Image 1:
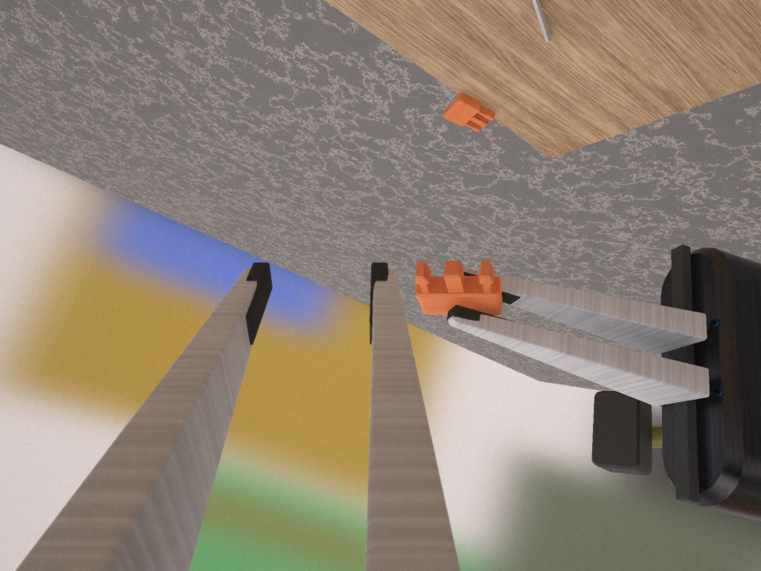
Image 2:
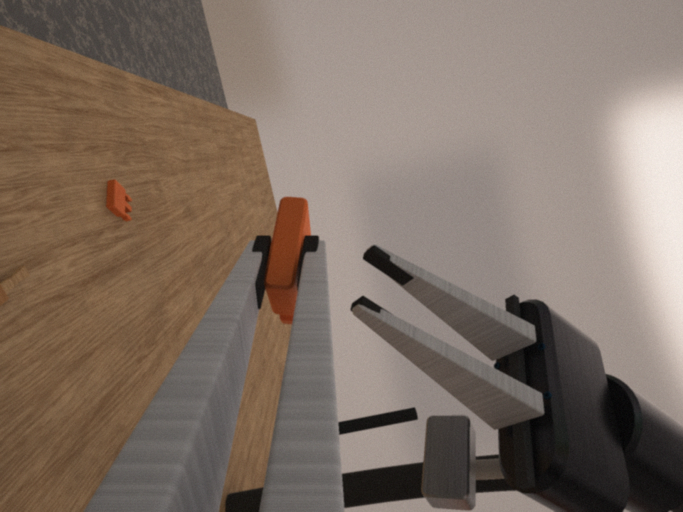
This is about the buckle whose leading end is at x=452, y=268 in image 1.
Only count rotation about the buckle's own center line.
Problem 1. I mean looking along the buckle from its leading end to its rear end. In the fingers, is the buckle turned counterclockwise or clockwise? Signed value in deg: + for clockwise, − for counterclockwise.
-5

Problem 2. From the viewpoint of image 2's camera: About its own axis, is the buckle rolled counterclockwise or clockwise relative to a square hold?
Clockwise

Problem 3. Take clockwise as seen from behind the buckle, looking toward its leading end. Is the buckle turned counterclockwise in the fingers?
No

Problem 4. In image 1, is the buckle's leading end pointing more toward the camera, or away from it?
Toward
